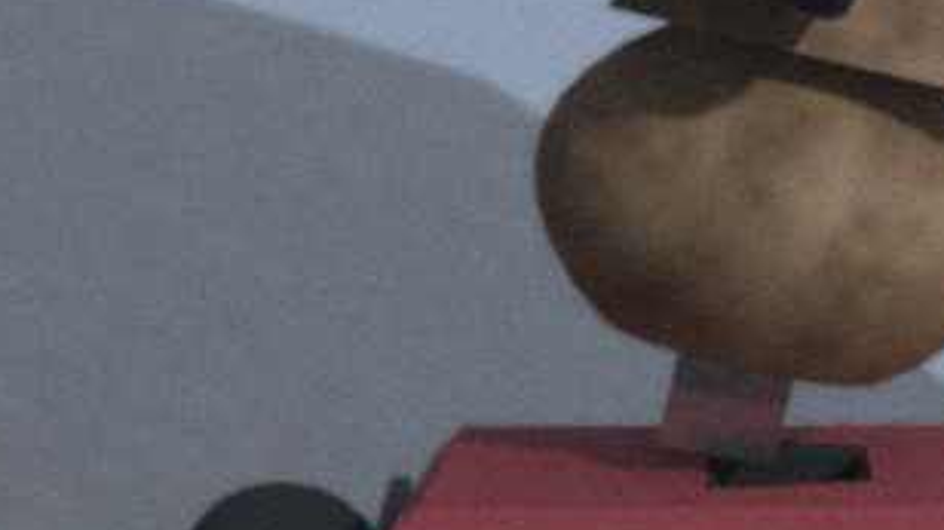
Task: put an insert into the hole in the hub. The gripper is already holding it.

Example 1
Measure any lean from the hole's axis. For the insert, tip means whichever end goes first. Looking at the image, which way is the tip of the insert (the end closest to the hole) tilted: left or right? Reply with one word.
left

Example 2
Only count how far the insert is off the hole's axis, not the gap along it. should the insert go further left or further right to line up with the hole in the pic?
further right
